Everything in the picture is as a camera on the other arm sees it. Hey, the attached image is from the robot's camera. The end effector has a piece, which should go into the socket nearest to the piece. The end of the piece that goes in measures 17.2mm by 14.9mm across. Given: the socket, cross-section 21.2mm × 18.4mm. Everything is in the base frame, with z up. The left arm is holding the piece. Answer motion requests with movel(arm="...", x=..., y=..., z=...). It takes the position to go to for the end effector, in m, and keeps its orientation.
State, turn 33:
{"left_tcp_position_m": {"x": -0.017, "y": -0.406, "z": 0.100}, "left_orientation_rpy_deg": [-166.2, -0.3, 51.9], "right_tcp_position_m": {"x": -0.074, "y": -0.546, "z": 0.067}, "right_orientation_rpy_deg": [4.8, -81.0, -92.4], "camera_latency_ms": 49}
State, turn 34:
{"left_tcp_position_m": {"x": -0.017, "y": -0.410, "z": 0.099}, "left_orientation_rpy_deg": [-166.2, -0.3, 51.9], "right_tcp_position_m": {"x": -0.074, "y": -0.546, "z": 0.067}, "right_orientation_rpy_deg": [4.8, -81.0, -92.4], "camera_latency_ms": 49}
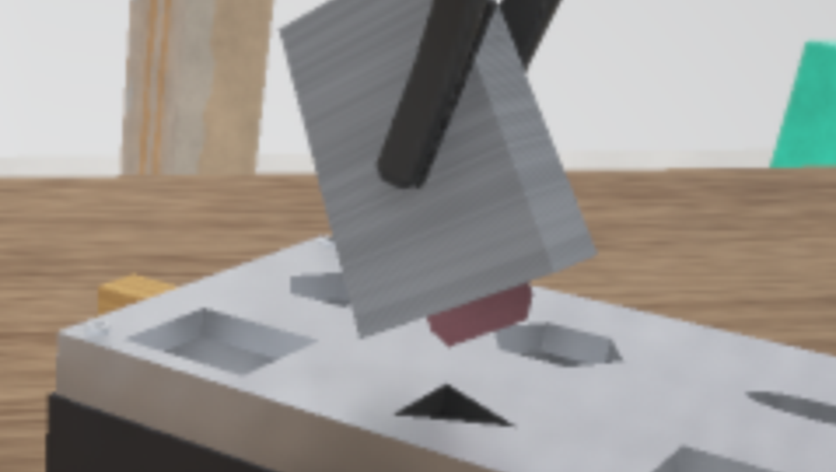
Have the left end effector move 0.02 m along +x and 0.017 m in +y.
movel(arm="left", x=0.003, y=-0.393, z=0.099)
